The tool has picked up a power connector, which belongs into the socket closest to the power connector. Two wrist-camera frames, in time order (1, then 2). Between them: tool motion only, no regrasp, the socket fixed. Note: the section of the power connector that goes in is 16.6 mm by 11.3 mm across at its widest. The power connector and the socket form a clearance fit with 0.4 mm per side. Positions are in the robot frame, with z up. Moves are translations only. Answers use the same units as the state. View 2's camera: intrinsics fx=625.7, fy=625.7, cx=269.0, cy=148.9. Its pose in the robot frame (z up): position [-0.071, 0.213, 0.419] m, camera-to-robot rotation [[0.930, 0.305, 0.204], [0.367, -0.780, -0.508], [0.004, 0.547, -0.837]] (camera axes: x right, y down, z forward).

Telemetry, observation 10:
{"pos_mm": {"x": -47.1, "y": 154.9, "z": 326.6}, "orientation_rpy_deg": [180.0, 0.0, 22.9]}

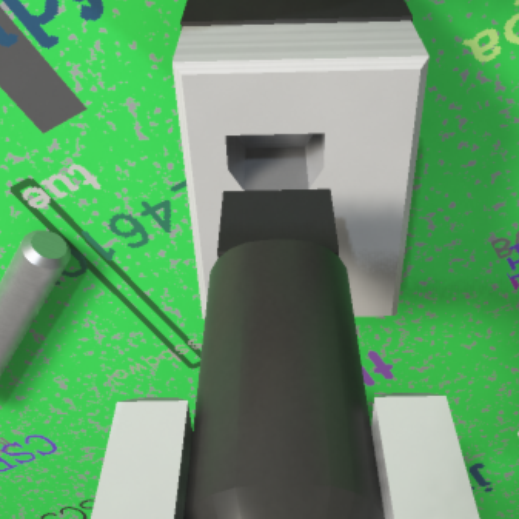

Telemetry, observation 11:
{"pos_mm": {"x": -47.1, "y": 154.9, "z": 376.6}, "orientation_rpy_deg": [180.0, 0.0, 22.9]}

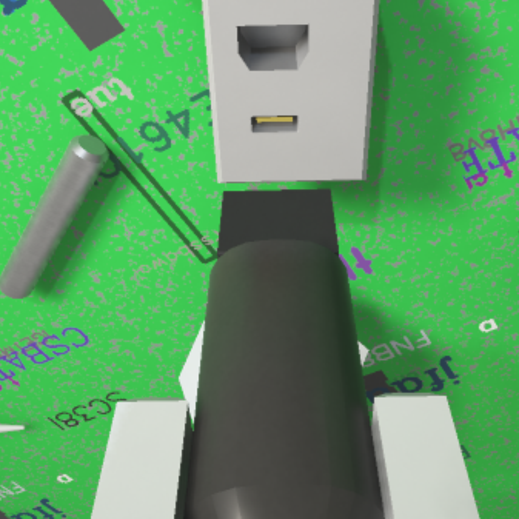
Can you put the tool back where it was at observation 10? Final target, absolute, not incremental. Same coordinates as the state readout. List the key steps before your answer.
Now at {"x": -47.1, "y": 154.9, "z": 376.6}
Move by {"x": 0.0, "y": 0.0, "z": -50.0}
x: -47.1 + 0.0 = -47.1
y: 154.9 + 0.0 = 154.9
z: 376.6 - 50.0 = 326.6
So: {"x": -47.1, "y": 154.9, "z": 326.6}
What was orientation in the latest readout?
[180.0, 0.0, 22.9]
